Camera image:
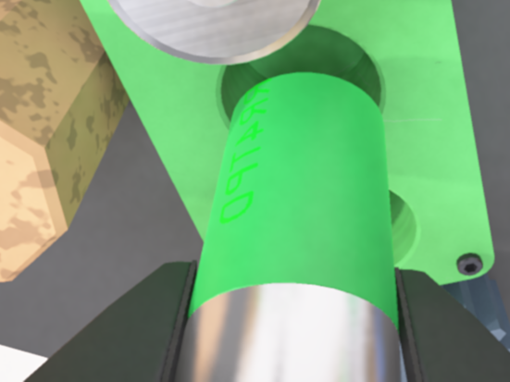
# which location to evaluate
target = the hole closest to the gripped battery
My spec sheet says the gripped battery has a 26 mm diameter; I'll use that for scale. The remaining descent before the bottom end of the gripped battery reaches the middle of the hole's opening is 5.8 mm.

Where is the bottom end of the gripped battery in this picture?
(308, 129)
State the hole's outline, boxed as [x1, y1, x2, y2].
[220, 27, 381, 160]
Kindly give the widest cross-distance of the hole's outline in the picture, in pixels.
161 px
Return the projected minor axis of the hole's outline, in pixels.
133 px
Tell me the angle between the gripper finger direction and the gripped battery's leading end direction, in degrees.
16°
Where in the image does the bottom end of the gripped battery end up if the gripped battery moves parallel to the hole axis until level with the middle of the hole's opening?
(308, 110)
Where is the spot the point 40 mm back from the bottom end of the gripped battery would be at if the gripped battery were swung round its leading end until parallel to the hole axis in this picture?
(305, 346)
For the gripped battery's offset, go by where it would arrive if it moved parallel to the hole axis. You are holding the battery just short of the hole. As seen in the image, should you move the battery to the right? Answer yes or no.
No
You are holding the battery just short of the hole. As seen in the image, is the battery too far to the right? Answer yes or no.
Yes
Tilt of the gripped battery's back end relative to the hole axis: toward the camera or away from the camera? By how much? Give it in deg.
away, 8°
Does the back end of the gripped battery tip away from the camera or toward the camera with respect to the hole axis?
away
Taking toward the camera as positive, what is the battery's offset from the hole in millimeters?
-3 mm
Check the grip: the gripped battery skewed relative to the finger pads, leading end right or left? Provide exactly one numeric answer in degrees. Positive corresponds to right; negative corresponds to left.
+2
